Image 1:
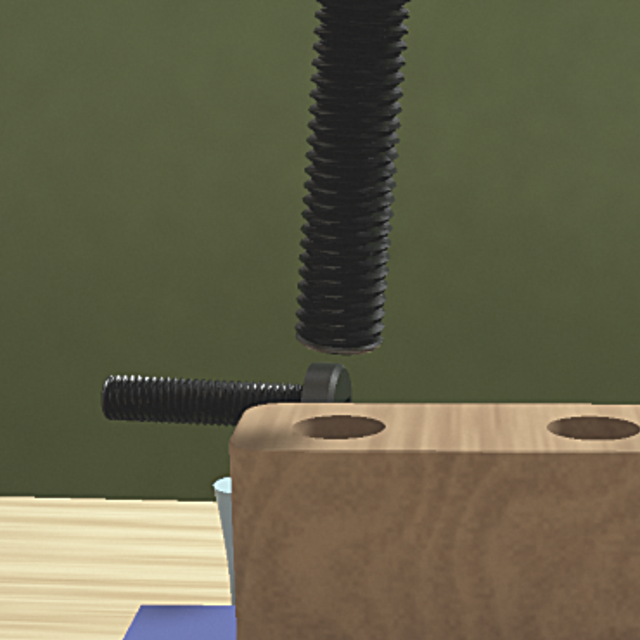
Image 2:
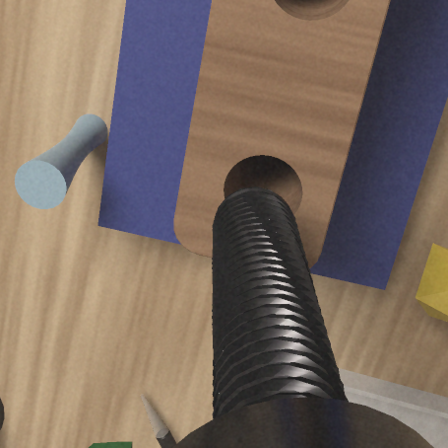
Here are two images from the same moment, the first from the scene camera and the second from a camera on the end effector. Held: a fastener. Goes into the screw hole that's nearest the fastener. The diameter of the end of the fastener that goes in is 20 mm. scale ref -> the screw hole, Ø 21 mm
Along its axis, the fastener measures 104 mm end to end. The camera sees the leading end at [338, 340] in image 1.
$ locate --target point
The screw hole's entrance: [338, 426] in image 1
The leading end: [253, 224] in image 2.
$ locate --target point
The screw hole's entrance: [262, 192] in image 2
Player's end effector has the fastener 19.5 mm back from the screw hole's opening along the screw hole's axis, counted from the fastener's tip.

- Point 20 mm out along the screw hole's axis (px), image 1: [337, 339]
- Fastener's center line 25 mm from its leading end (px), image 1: [346, 231]
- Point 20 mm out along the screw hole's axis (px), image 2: [256, 226]
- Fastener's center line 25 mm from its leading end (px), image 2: [260, 272]
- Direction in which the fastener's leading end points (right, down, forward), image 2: [-0.04, -0.31, 0.95]
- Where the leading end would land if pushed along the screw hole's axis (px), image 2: [260, 190]
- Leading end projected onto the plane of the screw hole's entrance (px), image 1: [339, 426]
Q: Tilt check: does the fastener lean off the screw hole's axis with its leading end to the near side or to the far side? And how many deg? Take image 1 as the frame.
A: Far side, 7.6°
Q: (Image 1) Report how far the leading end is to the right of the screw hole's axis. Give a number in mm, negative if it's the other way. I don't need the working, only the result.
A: 0
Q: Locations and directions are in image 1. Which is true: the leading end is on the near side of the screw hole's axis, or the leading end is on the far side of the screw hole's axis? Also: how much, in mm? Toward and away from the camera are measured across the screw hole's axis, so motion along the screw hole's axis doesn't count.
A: Far side, 1 mm
